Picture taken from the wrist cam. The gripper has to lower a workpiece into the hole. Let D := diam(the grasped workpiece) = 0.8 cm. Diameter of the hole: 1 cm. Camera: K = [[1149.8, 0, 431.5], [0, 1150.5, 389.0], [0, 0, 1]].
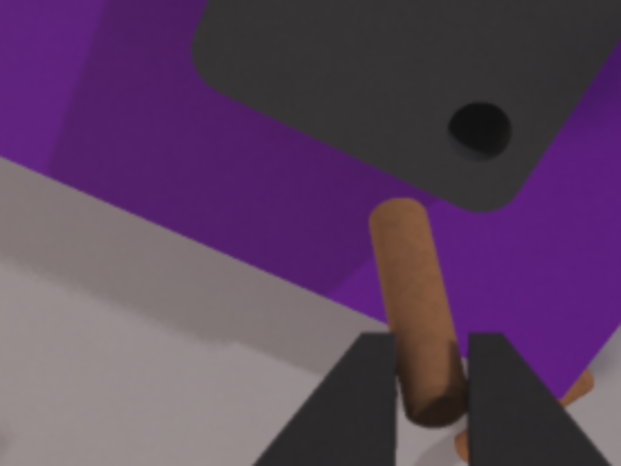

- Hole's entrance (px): [479, 132]
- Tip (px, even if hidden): [397, 215]
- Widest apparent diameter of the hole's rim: 65 px
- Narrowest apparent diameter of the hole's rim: 59 px
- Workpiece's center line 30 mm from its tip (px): [433, 385]
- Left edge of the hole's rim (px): [447, 132]
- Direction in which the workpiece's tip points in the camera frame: [-0.16, -0.77, 0.62]
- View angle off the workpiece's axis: 43°
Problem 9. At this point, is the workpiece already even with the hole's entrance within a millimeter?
No
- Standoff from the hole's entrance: 25.7 mm
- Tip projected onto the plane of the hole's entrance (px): [401, 130]
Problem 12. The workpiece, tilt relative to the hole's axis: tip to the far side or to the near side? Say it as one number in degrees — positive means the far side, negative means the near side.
-12
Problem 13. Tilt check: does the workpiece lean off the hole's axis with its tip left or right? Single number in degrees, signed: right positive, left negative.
-9
